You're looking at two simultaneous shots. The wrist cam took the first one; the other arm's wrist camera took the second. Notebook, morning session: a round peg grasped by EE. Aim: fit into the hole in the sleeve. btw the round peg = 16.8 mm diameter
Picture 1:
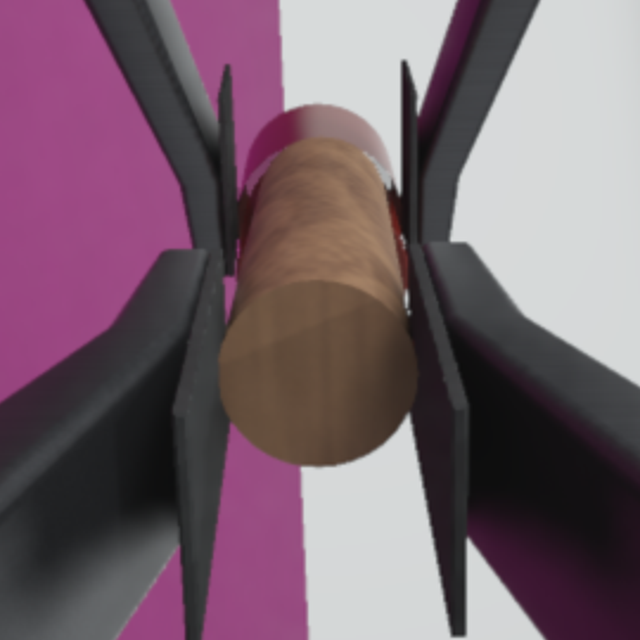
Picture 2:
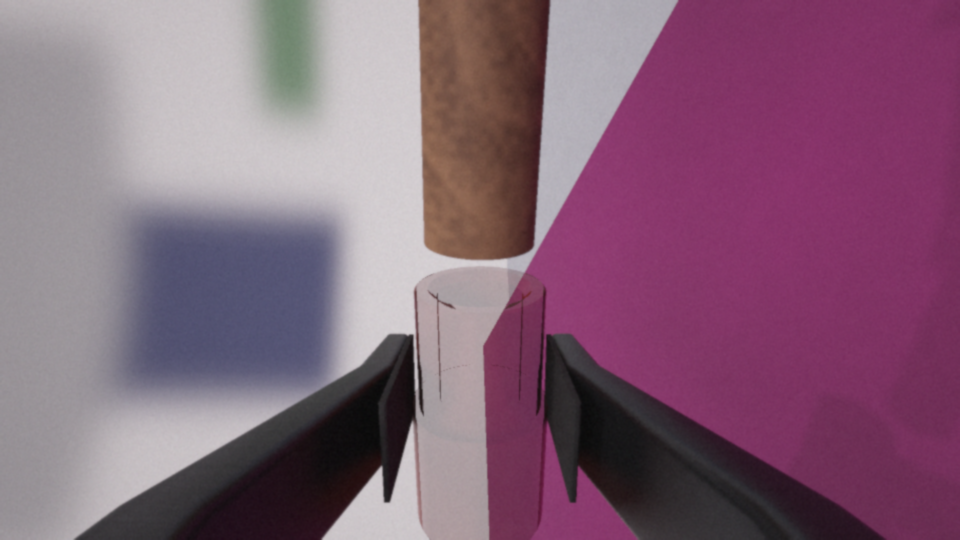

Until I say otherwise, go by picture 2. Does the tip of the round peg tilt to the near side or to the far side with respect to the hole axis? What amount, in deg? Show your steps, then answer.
If it were straight, the round peg would be seen about 75° from end-on
It's seen about 72° from end-on
Its back end leans 75 - 72 = 3° to the near side, so its tip points to the far side
Answer: Far side, 3 degrees
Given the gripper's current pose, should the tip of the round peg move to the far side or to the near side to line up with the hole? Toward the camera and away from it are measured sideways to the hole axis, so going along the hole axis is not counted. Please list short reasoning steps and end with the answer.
Picture 2: tip at [479, 241], hole at [480, 286]
Picture 1: tip at [322, 198], hole at [322, 277]
Let g be the gap along the axis, d the offset away from picture 2's camera, and s the offset to the right in picture 2
s ≈ -0.1 mm
In picture 2 it looks 6.8 mm out along the axis: 0.93 g + 0.36 d = 6.8
In picture 1 it looks -10.4 mm out along the axis: 0.37 g + 0.93 d - 0.01 s = -10.4
Solving: g = 13.8 mm, d = -16.7 mm
Answer: Far side
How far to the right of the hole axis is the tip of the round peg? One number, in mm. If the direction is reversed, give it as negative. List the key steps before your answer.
Tip at [479, 241], hole at [480, 286]
Gap along the axis ≈ 13.6 mm
Pushed straight in, it lands at [479, 323]
Its miss has a component of 0.8 px left
Scale that way ≈ 5.61 px/mm
Offset = 0.8 / 5.61 = 0.1 mm
Answer: -0.1
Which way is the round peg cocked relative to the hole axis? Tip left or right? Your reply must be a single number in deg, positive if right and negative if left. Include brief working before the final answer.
Tip at [479, 241]
30 mm back along its center line: [483, 19]
If it were straight, that would be at [479, 21]
The difference has a component of 4.9 px right
At about 7.68 px/mm, that's 4.9 / 7.68 = 0.6 mm
Its back end leans asin(0.6 / 30) = 1° that way, so its tip points left
Answer: -1
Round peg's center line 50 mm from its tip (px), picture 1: [318, 345]
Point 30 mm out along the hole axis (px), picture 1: [326, 367]
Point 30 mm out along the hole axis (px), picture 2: [480, 125]
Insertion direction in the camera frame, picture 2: [0.00, 0.95, 0.32]
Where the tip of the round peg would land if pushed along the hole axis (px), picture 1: [320, 170]
